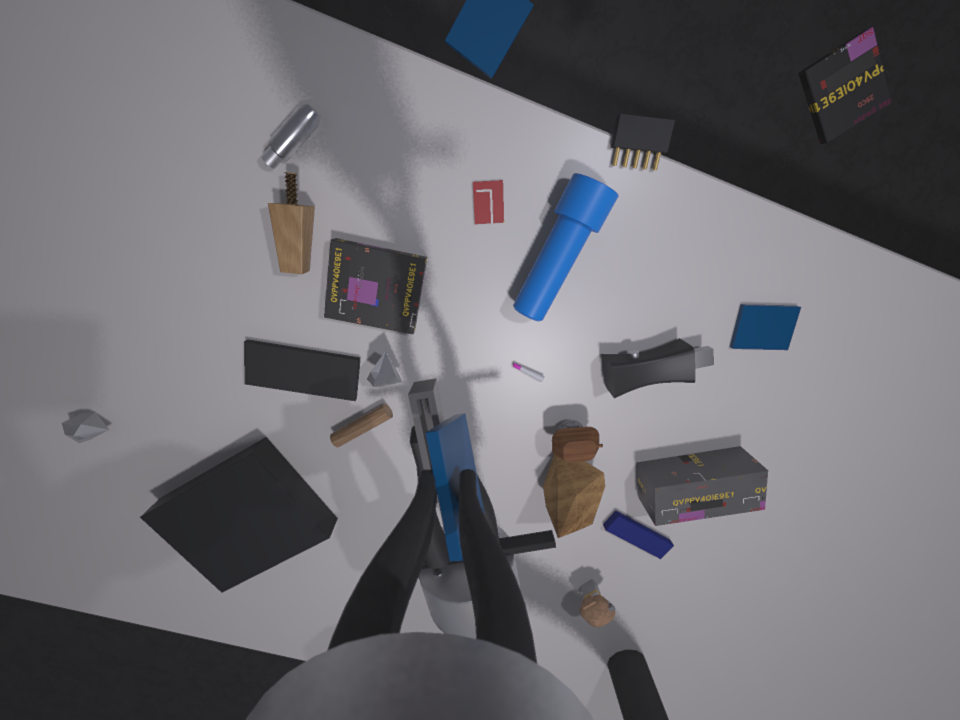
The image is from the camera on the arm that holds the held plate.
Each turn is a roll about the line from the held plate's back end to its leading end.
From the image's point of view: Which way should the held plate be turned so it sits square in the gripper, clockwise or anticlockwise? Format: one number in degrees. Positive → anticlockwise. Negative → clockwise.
-10.9
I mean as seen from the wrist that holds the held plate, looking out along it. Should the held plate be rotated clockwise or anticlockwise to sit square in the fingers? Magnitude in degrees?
10.9 degrees clockwise
